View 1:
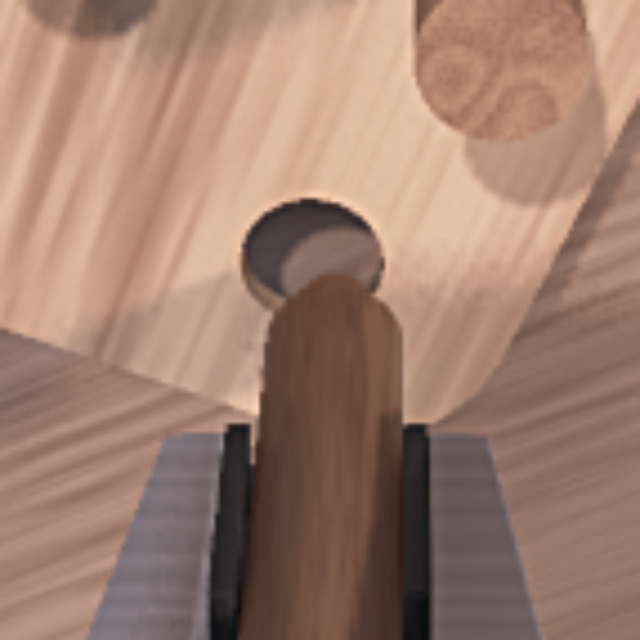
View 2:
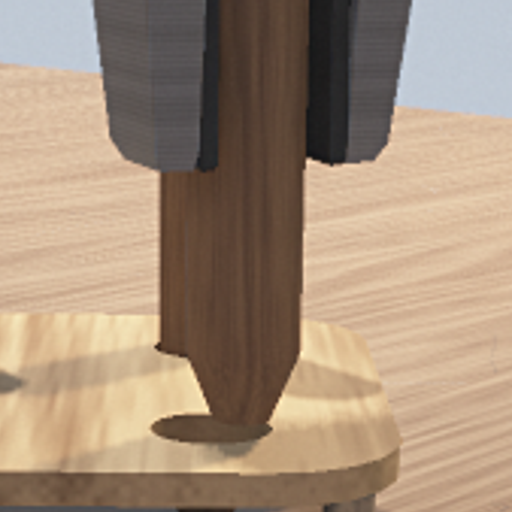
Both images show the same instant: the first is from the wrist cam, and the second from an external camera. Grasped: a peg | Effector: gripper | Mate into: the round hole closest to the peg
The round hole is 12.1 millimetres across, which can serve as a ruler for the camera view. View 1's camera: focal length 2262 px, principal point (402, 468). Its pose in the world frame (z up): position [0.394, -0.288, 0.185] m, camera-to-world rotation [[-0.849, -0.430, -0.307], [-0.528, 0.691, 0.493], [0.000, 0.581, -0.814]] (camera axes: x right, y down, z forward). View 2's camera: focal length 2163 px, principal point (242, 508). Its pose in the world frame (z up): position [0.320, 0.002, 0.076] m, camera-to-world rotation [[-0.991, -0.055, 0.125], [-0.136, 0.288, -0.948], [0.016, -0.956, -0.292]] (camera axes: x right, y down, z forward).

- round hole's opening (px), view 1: (312, 262)
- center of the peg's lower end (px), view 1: (336, 300)
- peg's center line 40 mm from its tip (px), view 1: (322, 602)
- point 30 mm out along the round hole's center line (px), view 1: (298, 472)
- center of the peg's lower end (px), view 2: (241, 418)
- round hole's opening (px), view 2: (211, 428)
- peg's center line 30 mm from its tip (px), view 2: (246, 108)
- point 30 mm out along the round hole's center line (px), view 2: (214, 122)
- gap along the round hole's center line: 1.5 mm
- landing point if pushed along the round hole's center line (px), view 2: (241, 433)
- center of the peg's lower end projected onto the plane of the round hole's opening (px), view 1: (336, 291)
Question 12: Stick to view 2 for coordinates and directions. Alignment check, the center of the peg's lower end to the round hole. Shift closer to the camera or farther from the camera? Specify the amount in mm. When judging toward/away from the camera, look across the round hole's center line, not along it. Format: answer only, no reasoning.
farther, 1.7 mm
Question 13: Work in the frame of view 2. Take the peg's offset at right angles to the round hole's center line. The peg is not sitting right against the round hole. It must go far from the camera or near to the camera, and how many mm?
Far from the camera, by 1.7 mm.
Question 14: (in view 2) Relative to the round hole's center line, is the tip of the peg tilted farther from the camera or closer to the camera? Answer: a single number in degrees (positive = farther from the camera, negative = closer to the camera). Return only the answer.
0
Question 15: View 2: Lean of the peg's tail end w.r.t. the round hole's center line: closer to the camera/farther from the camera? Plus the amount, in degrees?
0°
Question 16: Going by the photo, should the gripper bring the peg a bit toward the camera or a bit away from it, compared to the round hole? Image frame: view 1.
A bit toward the camera, 2.6 mm.
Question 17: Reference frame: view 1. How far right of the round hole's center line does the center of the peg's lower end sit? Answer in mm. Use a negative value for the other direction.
2.2
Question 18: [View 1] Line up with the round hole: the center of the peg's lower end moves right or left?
left
